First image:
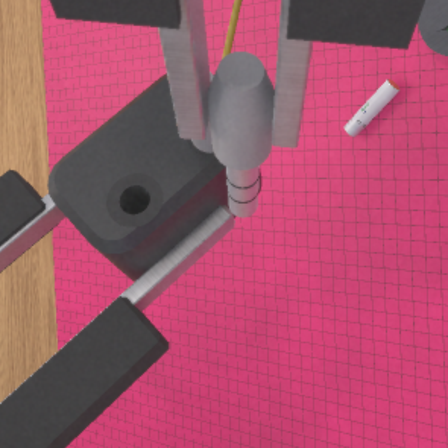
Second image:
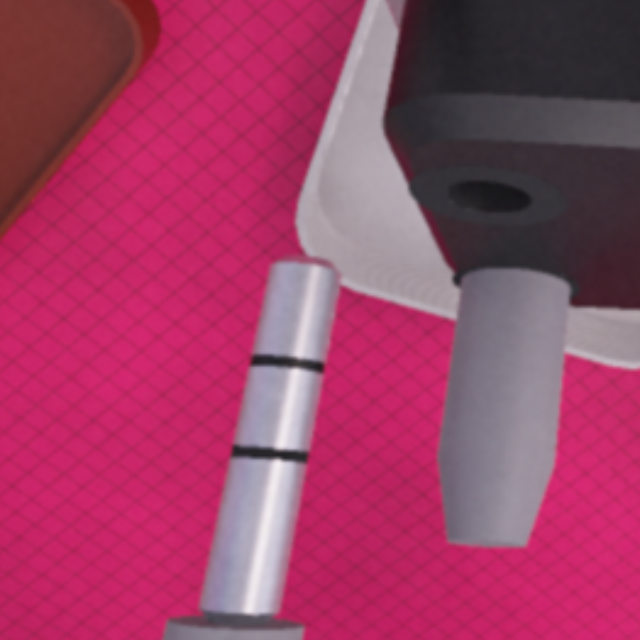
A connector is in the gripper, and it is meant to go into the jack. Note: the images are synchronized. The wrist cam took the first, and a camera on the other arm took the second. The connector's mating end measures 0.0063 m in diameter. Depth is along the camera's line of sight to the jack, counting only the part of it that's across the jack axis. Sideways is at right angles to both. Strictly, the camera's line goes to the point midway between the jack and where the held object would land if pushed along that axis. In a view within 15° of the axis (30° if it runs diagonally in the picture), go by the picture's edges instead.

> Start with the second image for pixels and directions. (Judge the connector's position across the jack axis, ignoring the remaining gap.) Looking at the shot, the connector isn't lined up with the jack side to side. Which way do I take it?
Right
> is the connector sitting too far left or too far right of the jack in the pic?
too far left
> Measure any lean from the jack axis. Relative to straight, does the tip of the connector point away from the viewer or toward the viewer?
toward
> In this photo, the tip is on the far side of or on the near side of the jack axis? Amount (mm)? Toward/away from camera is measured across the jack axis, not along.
20.1 mm to the far side
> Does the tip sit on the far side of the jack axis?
yes
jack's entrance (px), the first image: (134, 199)
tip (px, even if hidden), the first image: (243, 205)
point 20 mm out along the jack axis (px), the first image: (109, 166)
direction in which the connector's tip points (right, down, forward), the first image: [-0.05, 0.45, 0.89]
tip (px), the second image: (308, 260)
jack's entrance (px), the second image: (488, 196)
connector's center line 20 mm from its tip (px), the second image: (262, 491)
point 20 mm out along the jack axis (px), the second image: (454, 459)
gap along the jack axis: 0.9 mm
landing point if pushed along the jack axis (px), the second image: (310, 250)
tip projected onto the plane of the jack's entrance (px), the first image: (243, 206)
